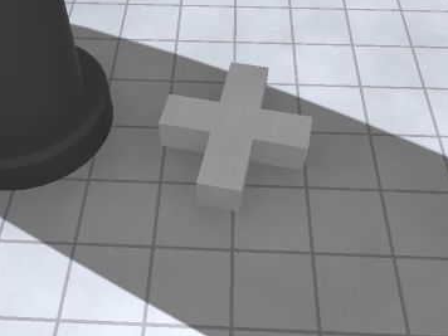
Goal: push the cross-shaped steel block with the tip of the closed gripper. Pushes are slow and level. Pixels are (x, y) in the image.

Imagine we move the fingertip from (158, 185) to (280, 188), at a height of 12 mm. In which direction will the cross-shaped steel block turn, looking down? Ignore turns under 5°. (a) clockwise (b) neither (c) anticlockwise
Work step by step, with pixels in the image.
In the image, it goes mostly right.
The center of mass is at (234, 131). Projected to the push's height, it's at (235, 125).
The push's line passes below the center of mass.
Pushing right, below the center of mass, turns it counterclockwise.
Answer: c
